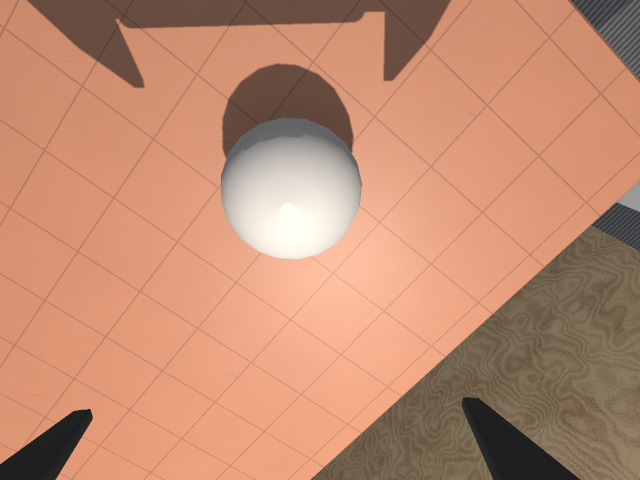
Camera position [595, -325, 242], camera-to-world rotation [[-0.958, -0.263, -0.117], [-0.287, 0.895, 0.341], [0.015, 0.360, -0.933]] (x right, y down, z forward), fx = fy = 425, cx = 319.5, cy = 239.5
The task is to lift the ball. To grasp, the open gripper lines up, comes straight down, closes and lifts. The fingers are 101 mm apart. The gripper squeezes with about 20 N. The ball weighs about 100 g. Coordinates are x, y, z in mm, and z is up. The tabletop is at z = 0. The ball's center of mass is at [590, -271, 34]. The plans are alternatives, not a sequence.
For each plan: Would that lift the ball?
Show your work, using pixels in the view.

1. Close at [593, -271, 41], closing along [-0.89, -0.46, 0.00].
Open fingertips: [184, 209] and [388, 171]
Their height above the table: 41 mm
Way in: clear.
The fingers overlap it by 28 mm from their tips.
Width at the pads: 67 mm
Once gripped, the pads press on it about 10° from head-on.
Weight: about 100 g
Center of mass: [291, 189], 2 mm horizontally from the middle of where it's gripped
The pads can hold that.
Answer: Yes.

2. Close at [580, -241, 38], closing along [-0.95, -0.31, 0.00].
Open fingertips: [196, 253] and [391, 247]
Their height above the table: 38 mm
Way in: clear.
The fingers overlap it by 14 mm from their tips.
They meet a corner or a slope.
That's too steep for friction to hold.
Answer: No.

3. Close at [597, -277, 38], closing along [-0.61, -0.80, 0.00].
Open fingertips: [201, 234] and [366, 112]
Their height above the table: 38 mm
Way in: clear.
The fingers overlap it by 30 mm from their tips.
Width at the pads: 66 mm
Once gripped, the pads press on it about 20° from head-on.
Weight: about 100 g
Center of mass: [291, 189], 9 mm horizontally from the middle of where it's gripped
The pads can hold that.
Answer: Yes.

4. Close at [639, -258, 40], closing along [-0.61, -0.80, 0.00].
Open fingertips: [112, 247] and [268, 126]
Their height above the table: 40 mm
Way in: a finger hits the ball at [268, 131].
Answer: No.

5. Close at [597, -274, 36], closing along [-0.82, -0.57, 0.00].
Open fingertips: [185, 211] and [379, 148]
Their height above the table: 36 mm
Way in: clear.
The fingers overlap it by 33 mm from their tips.
Width at the pads: 68 mm
Once gripped, the pads press on it about 15° from head-on.
Weight: about 100 g
Center of mass: [291, 189], 7 mm horizontally from the middle of where it's gripped
The pads can hold that.
Answer: Yes.
